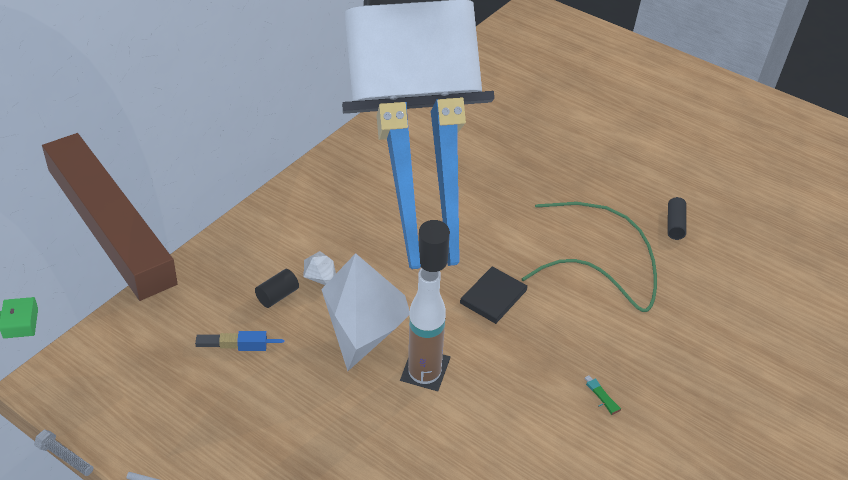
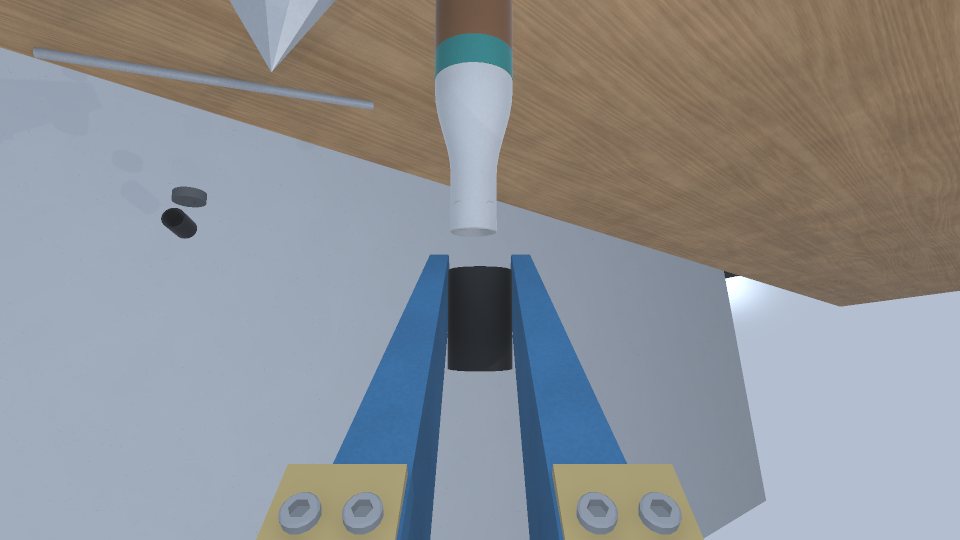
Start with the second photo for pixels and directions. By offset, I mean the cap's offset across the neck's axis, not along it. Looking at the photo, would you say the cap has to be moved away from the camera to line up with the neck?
Yes
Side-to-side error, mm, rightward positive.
2.0 mm
